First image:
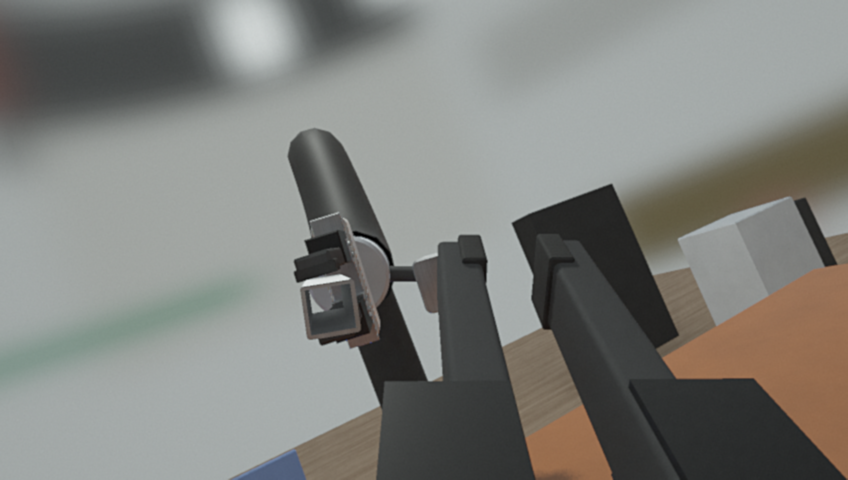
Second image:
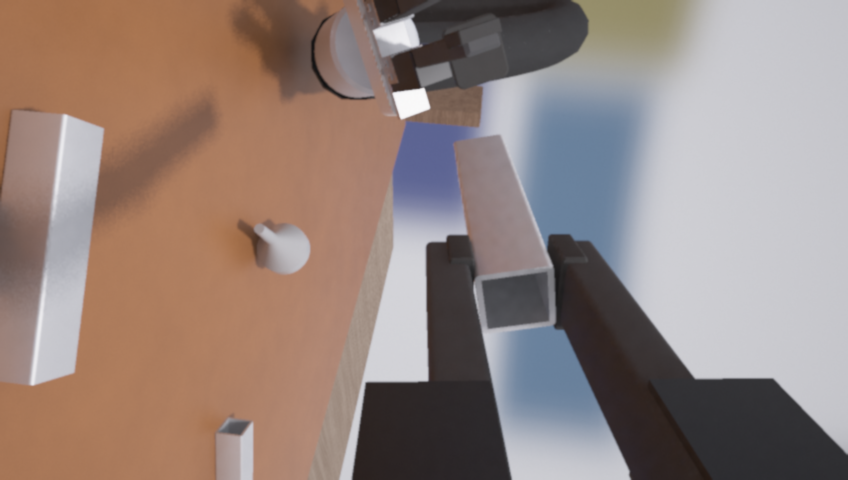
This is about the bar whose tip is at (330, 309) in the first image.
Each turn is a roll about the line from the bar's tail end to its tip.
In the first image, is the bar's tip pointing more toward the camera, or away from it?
toward
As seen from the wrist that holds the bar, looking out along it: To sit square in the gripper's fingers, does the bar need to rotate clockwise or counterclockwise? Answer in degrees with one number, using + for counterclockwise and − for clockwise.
-9
